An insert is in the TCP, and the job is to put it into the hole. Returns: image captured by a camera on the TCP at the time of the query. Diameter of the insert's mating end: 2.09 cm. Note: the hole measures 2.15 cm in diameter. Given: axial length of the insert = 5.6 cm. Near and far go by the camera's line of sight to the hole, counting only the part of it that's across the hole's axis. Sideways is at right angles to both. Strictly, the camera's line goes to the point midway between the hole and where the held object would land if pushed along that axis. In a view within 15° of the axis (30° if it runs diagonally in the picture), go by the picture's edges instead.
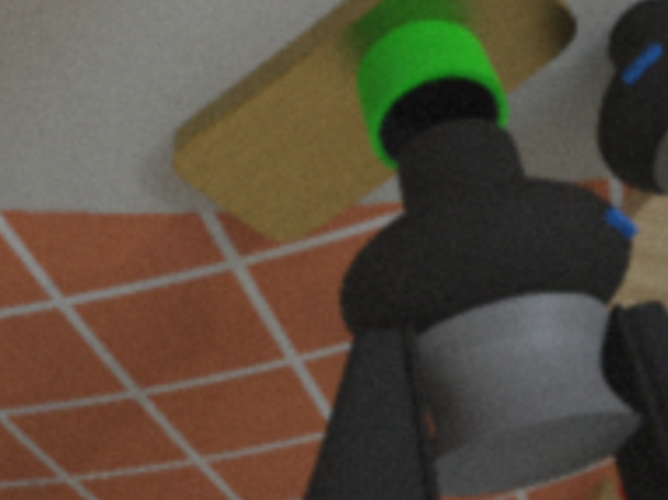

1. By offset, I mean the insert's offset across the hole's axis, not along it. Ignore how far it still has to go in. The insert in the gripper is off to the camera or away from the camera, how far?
To the camera, 2.5 mm.

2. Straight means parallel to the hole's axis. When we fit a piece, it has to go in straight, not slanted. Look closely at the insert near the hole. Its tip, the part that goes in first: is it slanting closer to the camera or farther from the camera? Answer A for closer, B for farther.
A

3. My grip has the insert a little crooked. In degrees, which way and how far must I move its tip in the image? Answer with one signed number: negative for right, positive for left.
4.2°

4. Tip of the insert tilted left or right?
Right
